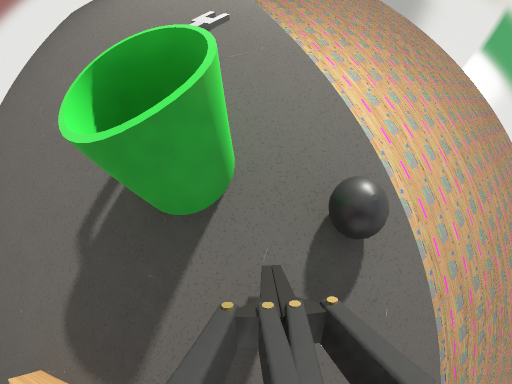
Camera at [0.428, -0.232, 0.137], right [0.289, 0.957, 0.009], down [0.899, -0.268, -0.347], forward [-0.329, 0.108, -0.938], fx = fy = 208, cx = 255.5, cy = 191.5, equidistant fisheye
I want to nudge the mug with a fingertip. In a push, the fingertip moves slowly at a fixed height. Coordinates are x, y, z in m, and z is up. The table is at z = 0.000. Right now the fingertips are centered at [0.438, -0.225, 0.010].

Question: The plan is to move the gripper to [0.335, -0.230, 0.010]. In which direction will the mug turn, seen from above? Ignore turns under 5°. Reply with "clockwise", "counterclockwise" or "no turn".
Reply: counterclockwise

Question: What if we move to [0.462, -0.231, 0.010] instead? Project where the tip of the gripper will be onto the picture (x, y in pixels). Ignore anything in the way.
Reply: [272, 317]

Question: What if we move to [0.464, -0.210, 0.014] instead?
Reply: [308, 310]

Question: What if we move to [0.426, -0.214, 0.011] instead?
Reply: [281, 254]

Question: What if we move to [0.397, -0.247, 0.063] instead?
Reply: [194, 197]
